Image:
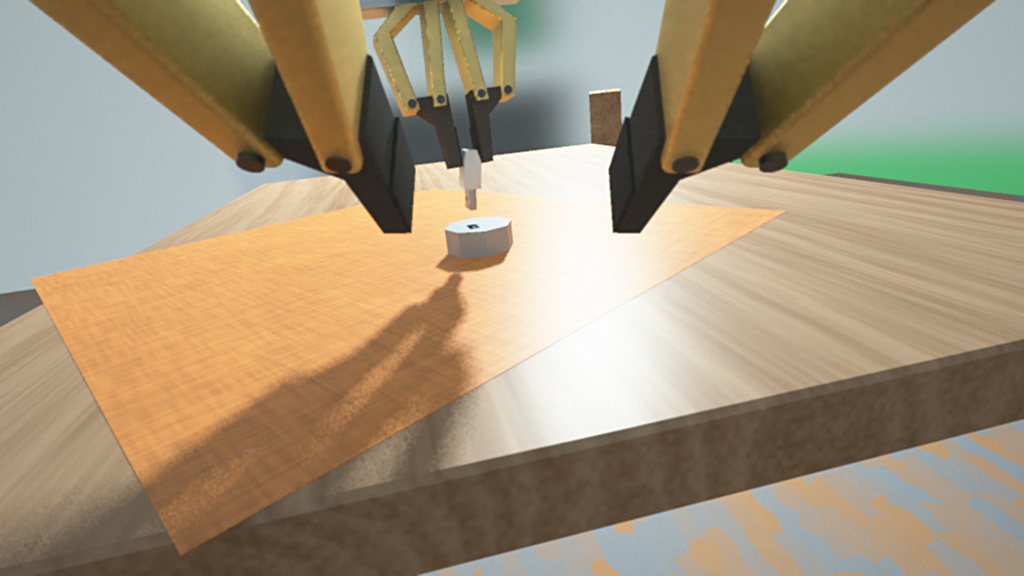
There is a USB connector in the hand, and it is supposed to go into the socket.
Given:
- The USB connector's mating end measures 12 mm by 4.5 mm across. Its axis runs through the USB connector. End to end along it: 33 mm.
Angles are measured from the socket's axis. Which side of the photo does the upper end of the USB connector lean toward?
The right.
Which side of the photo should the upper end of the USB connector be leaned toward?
The left.
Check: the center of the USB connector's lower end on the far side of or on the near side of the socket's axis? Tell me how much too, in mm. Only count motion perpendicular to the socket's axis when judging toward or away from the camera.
Hard to tell from this view: probably between 3 mm to the near side and 9 mm to the far side. I'd look again from closer, or from another side.
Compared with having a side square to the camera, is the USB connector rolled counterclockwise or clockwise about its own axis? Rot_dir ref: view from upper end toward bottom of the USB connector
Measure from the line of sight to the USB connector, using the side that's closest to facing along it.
counterclockwise
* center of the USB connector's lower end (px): (471, 208)
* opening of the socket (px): (473, 226)
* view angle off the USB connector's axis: 81°
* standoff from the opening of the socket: 11 mm
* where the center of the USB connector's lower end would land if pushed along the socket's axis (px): (473, 226)
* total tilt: 6°
